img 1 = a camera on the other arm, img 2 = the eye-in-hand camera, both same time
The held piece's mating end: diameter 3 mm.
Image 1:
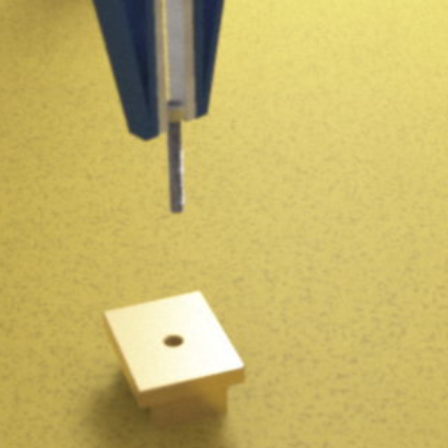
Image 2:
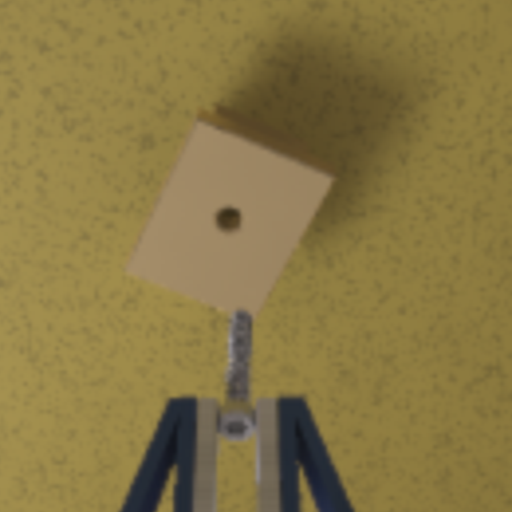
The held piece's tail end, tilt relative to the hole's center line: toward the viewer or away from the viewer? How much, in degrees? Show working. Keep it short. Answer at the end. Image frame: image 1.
If it were straight, the held piece would be seen about 59° from end-on
It's seen about 60° from end-on
Its tail end leans 60 - 59 = 1° away from the viewer, so its tip points toward the viewer
So: Away, 1 deg
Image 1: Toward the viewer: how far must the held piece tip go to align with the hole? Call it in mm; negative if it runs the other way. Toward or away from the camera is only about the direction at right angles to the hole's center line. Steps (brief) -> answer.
Image 1: tip at (176, 210), hole at (173, 340)
Image 2: tip at (241, 317), hole at (229, 220)
Let g be the gap along the axis, d the offset away from image 1's camera, and s the offset to the right in image 1
s ≈ 1.9 mm
In image 1 it looks 26.4 mm out along the axis: 0.79 g + 0.62 d = 26.4
In image 2 it looks 2.1 mm across the axis (right is positive): -0.63 d - 0.78 s = 2.1
Solving: g = 37.9 mm, d = -5.7 mm
So: -5.7
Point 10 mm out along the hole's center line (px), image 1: (171, 305)
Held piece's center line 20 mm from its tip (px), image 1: (173, 120)
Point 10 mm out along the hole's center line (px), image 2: (228, 250)
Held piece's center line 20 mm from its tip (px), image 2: (237, 410)
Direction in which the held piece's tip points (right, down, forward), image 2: [0.03, -0.55, 0.83]
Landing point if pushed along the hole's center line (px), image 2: (243, 190)
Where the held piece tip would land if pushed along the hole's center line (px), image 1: (182, 355)
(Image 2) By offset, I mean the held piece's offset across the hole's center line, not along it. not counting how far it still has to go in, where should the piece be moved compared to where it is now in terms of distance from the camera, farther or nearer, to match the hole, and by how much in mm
farther, 5.5 mm
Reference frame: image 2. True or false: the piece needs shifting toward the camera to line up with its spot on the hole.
False
